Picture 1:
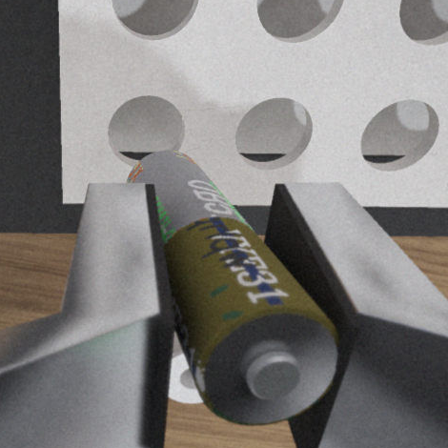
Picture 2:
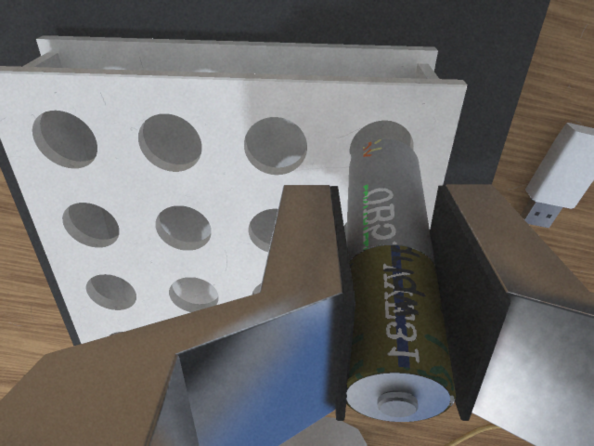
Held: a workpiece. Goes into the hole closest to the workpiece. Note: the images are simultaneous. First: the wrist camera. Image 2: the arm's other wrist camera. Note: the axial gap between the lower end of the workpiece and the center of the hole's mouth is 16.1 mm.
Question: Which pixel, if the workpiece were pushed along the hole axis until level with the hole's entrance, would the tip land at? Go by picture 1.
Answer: [155, 152]
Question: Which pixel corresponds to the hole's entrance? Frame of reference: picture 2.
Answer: [381, 150]
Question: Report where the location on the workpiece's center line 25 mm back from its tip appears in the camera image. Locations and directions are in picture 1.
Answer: [201, 251]
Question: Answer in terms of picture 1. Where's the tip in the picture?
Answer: [164, 188]
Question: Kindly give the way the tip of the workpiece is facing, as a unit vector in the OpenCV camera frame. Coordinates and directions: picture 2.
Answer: [0.11, -0.68, 0.73]
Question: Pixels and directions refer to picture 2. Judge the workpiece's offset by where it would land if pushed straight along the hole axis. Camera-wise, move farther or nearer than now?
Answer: Farther
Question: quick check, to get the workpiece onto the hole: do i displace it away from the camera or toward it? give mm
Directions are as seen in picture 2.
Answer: away from the camera, 4.5 mm
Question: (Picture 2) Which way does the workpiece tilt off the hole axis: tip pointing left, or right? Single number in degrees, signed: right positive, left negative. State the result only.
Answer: 7
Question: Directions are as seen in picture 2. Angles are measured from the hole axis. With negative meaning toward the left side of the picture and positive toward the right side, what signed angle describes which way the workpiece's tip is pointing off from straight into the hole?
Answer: +7°
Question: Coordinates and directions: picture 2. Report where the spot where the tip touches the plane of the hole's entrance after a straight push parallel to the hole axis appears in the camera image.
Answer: [374, 134]
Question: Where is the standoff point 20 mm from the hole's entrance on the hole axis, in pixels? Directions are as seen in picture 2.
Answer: [393, 194]
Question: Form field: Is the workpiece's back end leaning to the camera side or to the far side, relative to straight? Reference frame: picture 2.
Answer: The back end leans 5° to the far side.
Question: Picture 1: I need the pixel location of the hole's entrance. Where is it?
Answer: [146, 133]
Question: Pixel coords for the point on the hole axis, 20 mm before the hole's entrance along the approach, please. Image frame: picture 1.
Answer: [156, 178]
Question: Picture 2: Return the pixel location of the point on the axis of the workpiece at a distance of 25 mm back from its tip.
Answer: [388, 255]
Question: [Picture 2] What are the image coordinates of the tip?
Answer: [383, 167]
